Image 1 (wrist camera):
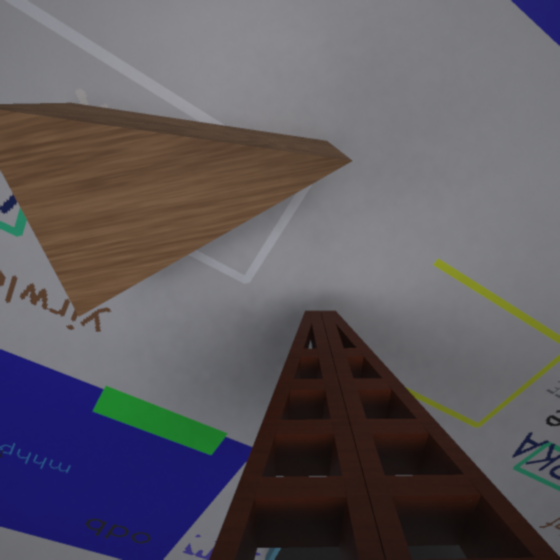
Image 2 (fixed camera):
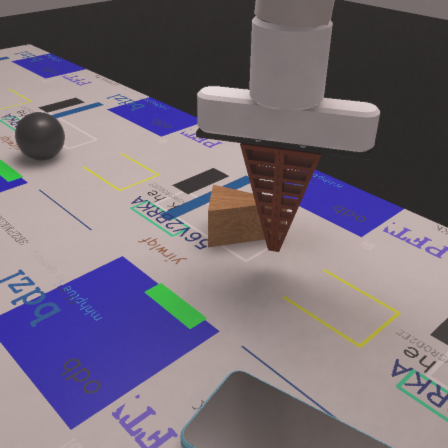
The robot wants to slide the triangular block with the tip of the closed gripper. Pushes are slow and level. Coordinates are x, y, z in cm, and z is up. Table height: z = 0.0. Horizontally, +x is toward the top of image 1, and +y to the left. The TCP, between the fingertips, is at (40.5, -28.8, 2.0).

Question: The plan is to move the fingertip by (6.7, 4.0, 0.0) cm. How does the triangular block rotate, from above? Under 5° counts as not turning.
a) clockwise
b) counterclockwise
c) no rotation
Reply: b

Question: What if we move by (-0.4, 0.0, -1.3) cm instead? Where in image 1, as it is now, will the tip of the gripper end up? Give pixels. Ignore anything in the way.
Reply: (315, 307)
